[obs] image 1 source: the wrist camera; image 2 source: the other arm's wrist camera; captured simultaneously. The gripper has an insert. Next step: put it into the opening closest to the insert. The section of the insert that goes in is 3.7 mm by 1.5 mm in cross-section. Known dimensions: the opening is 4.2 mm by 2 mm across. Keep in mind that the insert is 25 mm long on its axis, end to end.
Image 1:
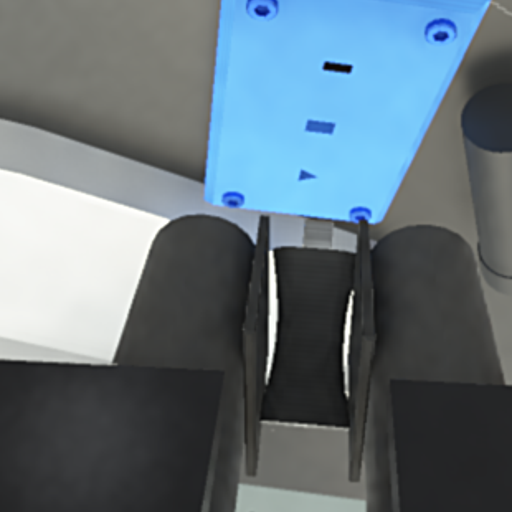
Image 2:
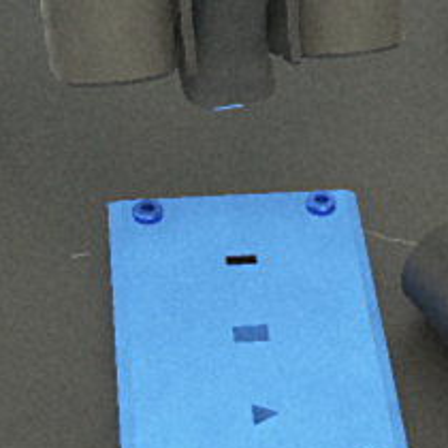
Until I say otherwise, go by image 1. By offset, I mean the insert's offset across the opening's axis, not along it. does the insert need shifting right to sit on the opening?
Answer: yes
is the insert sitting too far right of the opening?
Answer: no
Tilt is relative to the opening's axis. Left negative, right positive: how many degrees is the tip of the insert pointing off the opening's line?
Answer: 2°
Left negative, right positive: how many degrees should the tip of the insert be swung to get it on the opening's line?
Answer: -2°
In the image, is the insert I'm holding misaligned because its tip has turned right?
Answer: Yes
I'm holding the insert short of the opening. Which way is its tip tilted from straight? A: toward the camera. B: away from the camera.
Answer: A
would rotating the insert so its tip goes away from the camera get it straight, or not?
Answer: yes
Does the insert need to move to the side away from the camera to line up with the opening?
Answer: No
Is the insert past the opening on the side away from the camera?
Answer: Yes
